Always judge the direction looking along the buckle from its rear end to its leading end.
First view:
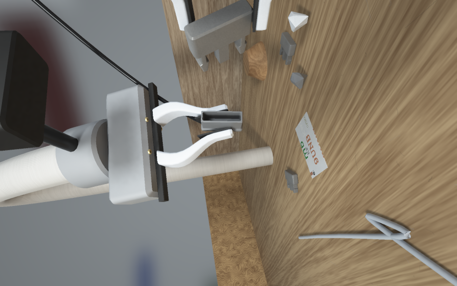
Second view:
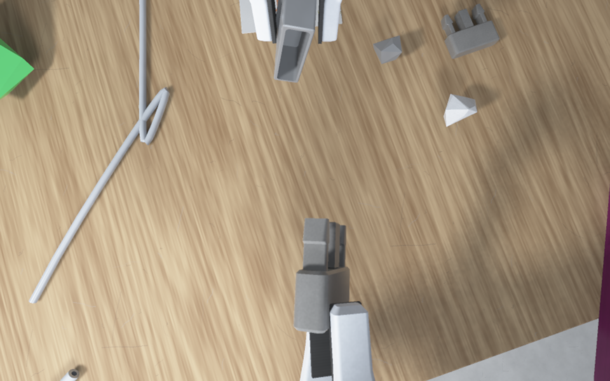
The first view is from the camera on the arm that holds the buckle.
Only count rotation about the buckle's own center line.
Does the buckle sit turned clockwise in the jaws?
no
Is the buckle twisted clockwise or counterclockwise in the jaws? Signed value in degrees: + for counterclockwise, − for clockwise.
29
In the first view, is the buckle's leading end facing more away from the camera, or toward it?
away
